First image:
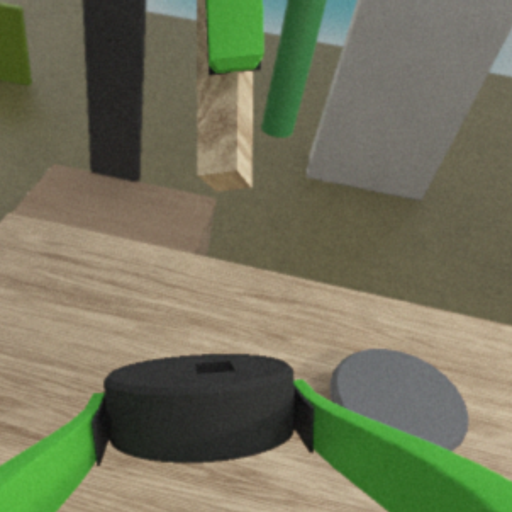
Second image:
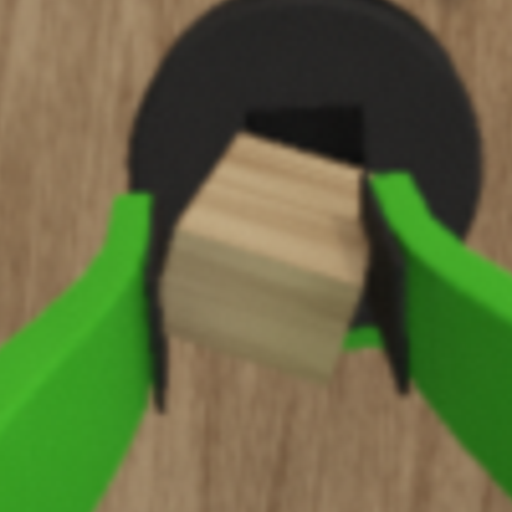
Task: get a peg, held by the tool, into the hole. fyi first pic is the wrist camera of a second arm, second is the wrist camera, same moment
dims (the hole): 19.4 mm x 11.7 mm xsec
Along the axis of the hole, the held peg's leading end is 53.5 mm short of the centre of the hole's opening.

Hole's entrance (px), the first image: [214, 367]
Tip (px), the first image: [226, 181]
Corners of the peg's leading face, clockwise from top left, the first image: [197, 175], [237, 170], [251, 187], [216, 191]
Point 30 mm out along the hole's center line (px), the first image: [209, 268]
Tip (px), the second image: [297, 196]
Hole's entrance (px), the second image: [306, 141]
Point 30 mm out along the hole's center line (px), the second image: [304, 190]
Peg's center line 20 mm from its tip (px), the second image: [281, 235]
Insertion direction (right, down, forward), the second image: [0.11, -0.31, 0.94]
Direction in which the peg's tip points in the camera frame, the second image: [0.18, -0.27, 0.95]
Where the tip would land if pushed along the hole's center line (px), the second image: [301, 106]
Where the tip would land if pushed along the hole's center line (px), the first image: [232, 365]
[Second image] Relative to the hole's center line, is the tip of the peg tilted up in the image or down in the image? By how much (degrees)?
2.4° down
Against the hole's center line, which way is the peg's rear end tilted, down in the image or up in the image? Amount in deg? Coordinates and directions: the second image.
2.4° up
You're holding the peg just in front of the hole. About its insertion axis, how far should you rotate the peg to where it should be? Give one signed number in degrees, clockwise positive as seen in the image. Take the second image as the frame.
-19.8°
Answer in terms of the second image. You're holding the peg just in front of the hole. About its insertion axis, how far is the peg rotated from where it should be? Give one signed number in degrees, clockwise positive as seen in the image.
+19.8°
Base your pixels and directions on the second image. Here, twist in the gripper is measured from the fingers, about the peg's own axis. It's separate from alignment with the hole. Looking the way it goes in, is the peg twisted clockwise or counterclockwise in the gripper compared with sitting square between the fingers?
It's twisted clockwise in the gripper.
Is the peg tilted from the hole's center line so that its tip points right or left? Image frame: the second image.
Right
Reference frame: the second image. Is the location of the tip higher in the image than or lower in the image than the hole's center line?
Higher
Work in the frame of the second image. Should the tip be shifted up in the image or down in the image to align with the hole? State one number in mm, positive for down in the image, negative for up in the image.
5.9
